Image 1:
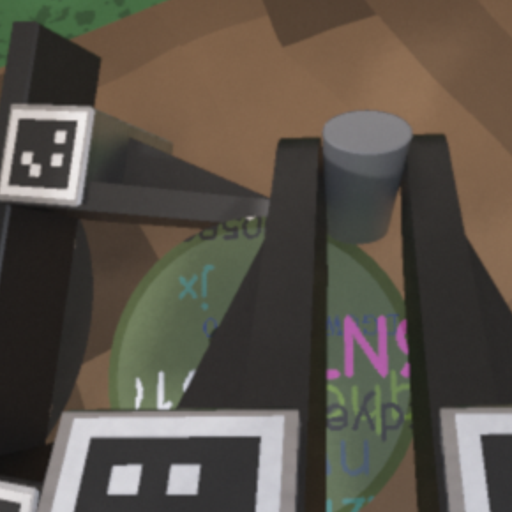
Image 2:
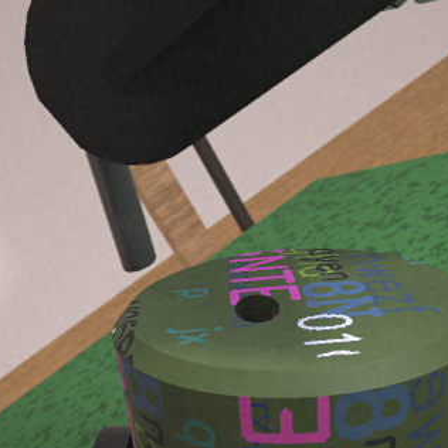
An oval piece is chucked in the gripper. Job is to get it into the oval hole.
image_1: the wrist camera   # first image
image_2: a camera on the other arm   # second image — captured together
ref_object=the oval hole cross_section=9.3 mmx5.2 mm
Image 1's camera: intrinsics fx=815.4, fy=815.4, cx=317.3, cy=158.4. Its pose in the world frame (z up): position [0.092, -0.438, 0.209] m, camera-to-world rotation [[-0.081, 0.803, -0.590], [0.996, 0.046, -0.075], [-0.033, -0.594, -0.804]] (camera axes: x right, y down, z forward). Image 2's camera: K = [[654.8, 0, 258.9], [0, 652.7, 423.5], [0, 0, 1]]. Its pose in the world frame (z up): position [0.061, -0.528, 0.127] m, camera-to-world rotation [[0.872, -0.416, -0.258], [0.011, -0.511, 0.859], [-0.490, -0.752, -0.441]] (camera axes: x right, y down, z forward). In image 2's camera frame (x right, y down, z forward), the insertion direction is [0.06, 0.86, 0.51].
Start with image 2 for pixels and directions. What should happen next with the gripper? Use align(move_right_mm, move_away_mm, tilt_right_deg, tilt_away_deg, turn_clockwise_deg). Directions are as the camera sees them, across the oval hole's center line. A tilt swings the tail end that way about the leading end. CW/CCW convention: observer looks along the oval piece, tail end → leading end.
align(13.8, -17.2, 8, -3, -2)
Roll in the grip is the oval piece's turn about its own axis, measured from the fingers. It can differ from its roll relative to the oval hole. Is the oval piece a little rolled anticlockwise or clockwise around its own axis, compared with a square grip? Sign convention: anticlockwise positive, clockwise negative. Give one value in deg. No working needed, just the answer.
-2
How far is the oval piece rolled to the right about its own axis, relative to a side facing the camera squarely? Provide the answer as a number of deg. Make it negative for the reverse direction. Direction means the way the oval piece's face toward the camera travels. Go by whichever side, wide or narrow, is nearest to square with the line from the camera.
-12
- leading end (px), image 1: [357, 228]
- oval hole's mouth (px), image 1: [241, 339]
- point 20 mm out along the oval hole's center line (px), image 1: [214, 344]
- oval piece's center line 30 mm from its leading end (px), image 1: [365, 155]
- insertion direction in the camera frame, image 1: [0.06, 0.19, 0.98]
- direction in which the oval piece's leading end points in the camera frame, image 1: [0.02, 0.33, 0.94]
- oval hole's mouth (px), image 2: [257, 307]
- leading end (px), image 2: [140, 263]
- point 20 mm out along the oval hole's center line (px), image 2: [243, 119]
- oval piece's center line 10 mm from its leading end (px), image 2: [116, 188]
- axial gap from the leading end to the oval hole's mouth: 0.0016 m
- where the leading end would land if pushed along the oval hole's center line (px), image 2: [142, 275]
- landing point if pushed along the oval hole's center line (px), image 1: [357, 229]
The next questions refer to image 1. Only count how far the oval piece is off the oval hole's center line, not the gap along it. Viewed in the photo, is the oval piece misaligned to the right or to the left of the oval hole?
Right
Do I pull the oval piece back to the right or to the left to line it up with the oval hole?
left
